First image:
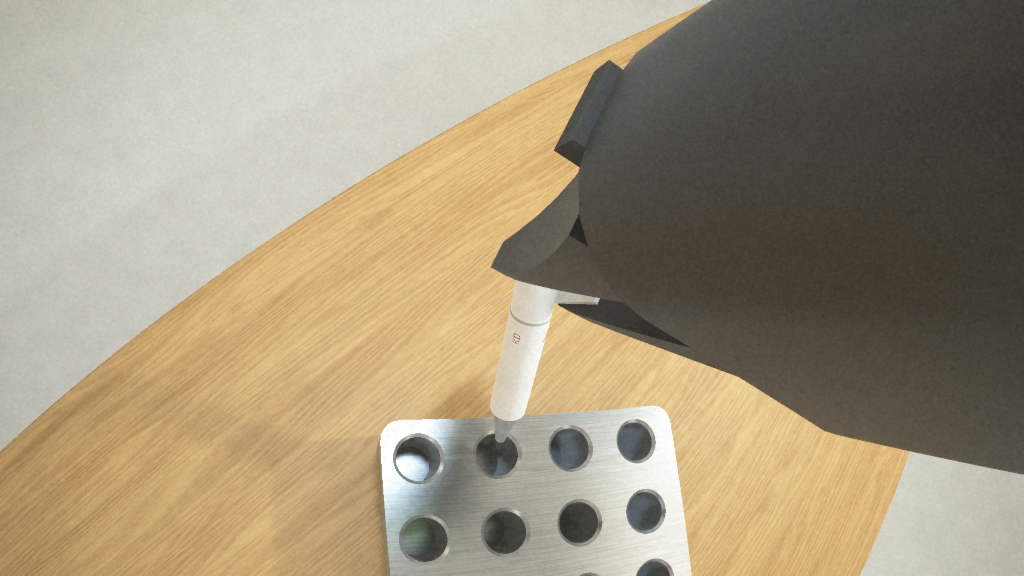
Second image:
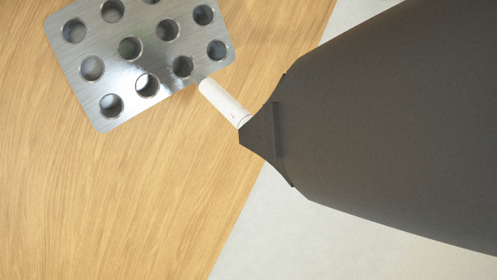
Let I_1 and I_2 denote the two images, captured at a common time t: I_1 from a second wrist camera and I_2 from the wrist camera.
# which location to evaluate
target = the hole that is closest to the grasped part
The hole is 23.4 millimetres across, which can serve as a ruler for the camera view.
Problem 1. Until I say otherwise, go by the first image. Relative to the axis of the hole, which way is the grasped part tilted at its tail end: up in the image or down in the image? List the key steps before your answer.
Leading end at (497, 448)
50 mm back along its center line: (513, 383)
If it were straight, that would be at (527, 433)
The difference has a component of 52.9 px up in the image
At about 2.24 px/mm, that's 52.9 / 2.24 = 23.6 mm
Its tail end leans asin(23.6 / 50) = 28° that way, so its leading end points down in the image
Answer: up

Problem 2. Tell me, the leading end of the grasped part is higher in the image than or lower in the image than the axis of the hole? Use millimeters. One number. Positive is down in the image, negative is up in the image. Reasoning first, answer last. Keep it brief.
Leading end at (497, 448), hole at (497, 454)
Gap along the axis ≈ 8.1 mm
Pushed straight in, it lands at (493, 449)
Its miss has a component of 5.6 px up in the image
Scale that way ≈ 1.86 px/mm
Offset = 5.6 / 1.86 = 3.0 mm
Answer: -3.0
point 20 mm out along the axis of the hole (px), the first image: (508, 449)
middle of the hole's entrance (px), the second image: (183, 66)
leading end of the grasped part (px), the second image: (188, 68)
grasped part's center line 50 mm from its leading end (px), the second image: (216, 94)
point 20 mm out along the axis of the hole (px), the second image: (189, 67)
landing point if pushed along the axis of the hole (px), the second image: (186, 68)

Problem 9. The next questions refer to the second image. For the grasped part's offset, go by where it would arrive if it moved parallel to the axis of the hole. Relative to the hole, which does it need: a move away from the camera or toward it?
toward

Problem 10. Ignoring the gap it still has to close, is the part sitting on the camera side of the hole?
No
